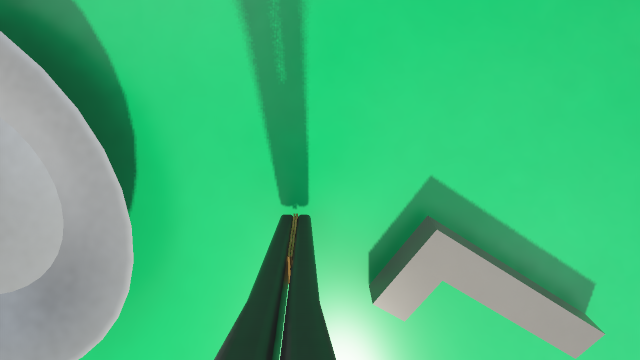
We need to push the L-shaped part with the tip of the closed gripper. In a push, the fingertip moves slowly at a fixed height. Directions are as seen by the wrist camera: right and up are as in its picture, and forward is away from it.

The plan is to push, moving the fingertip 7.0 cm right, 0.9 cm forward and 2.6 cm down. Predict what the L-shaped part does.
It slides along with almost no turn.

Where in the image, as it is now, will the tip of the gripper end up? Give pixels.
[450, 278]

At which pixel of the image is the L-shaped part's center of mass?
[483, 288]

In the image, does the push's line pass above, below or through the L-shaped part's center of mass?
Through it
